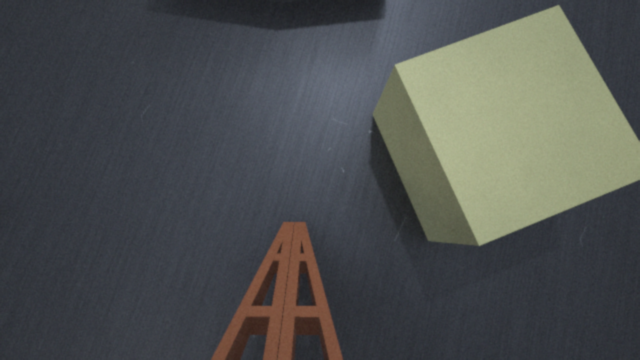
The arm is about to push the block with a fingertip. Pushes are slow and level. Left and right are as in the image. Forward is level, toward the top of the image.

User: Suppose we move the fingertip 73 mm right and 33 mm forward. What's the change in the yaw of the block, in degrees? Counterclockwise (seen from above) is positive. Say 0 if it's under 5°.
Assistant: 0
